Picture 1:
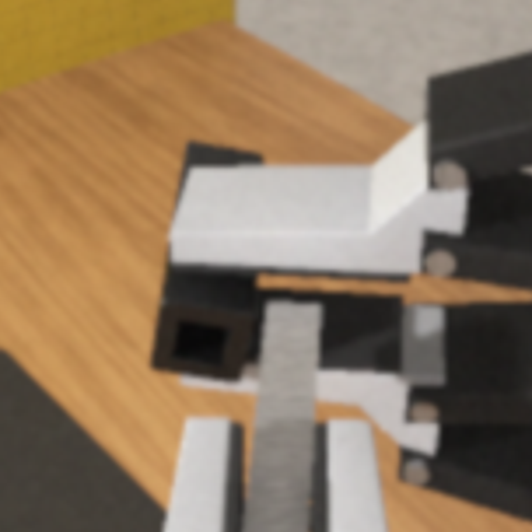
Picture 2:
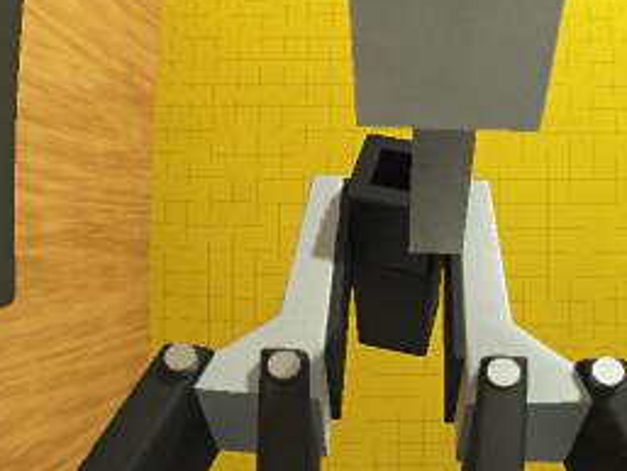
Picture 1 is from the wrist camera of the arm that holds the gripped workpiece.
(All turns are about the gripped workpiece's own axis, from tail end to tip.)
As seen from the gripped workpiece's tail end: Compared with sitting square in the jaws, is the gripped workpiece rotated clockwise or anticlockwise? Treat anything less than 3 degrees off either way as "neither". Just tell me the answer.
neither
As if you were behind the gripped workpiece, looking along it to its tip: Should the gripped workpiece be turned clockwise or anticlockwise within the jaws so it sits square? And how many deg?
0.0 degrees
